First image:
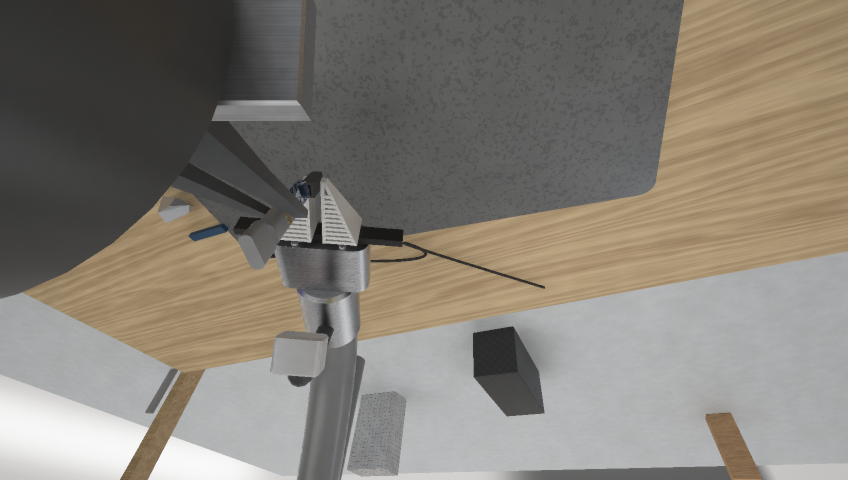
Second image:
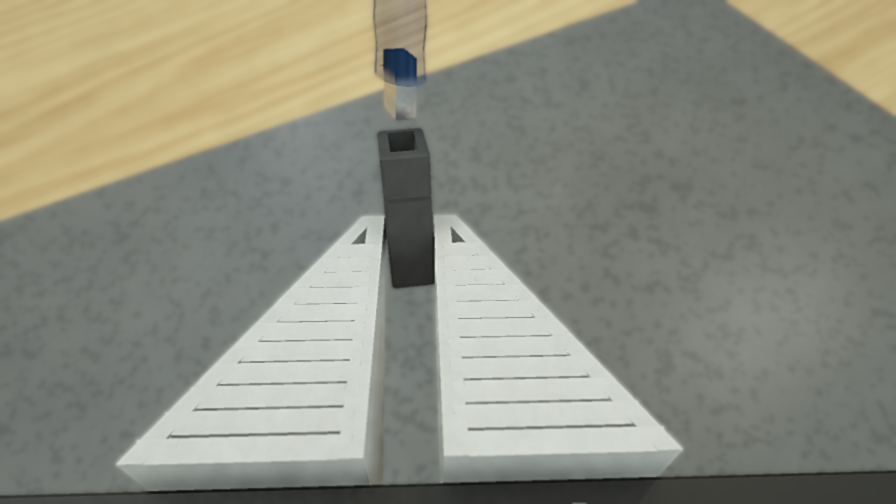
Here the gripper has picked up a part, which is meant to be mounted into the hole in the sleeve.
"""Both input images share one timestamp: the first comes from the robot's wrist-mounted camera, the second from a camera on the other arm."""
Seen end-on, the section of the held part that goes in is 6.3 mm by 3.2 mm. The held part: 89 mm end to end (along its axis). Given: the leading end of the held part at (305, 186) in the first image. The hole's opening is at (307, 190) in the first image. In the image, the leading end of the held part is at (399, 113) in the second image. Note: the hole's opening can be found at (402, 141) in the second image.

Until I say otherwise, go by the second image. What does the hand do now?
Swing the part's back end 4 degrees left, pivoting on its tip. Turn it 13 degrees clockwise, as seen from its back end. Shift the part 0.003 m towards the camera. Then guide it straight in.
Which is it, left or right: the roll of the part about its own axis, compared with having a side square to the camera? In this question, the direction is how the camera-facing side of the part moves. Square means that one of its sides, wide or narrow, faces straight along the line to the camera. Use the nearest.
Right
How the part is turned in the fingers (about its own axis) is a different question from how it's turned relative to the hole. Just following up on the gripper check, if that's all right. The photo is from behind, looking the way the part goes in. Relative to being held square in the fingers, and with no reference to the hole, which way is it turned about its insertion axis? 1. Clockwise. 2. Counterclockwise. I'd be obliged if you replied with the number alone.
2
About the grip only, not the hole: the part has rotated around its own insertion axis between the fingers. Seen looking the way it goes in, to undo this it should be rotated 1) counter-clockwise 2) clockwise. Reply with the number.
2
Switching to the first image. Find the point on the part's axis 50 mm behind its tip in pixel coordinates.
(281, 216)
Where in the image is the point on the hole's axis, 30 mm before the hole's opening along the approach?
(291, 208)
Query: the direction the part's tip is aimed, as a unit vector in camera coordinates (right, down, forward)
[-0.07, -0.43, 0.90]
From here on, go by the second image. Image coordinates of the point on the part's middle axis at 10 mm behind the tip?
(399, 44)
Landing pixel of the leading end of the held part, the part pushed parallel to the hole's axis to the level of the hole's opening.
(401, 132)
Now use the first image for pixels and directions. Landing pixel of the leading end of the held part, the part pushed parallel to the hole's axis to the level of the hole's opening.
(306, 185)
